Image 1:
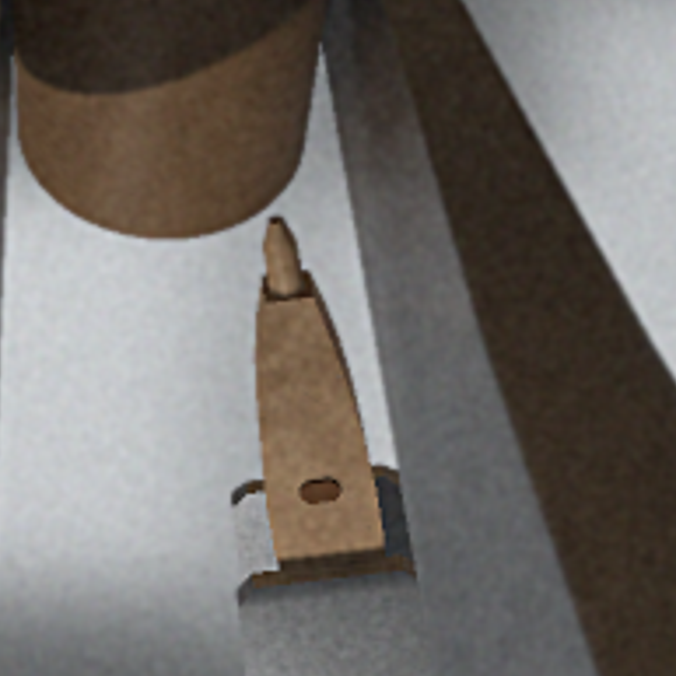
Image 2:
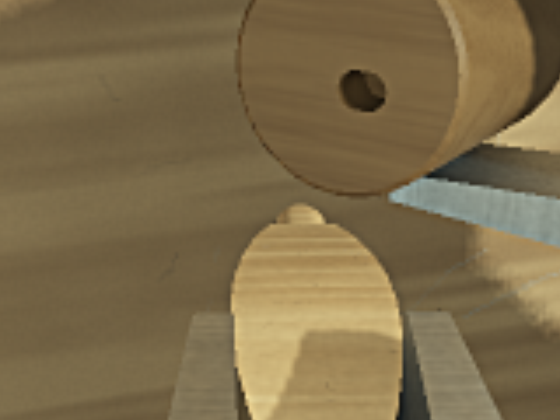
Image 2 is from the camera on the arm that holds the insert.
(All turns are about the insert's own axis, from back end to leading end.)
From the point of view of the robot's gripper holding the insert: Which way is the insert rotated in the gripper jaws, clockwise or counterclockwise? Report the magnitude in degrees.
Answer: 0 degrees
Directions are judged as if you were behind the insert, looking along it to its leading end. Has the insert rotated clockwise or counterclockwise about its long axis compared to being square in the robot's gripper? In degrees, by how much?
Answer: 0 degrees
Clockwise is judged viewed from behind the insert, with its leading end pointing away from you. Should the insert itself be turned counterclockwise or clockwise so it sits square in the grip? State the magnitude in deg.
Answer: 0 degrees
